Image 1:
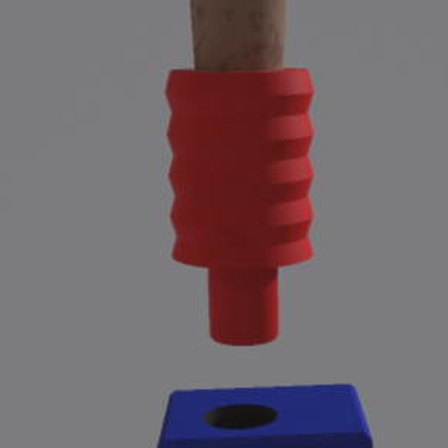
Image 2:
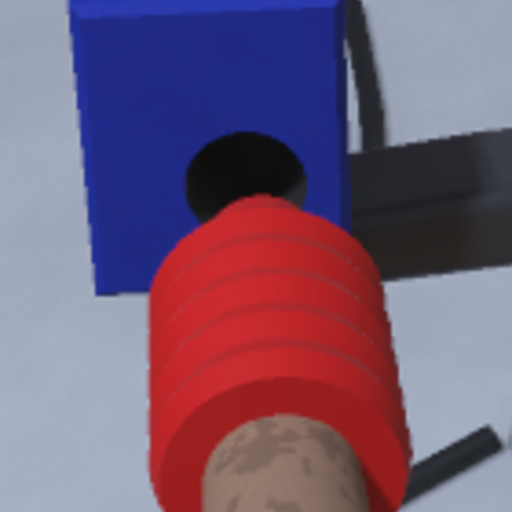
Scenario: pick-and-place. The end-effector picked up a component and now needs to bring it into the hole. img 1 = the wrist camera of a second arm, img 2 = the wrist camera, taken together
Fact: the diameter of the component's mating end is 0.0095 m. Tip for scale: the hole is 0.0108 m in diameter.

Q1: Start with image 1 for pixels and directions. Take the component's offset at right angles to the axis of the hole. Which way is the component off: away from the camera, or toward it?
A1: toward
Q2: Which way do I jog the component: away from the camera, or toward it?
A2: away
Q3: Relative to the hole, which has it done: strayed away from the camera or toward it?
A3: toward
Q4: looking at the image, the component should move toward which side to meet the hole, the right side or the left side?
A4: the left side
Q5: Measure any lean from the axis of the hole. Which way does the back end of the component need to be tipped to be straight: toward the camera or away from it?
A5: The back end needs to be tipped away from the camera.
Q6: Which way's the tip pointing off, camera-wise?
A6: Away from the camera.
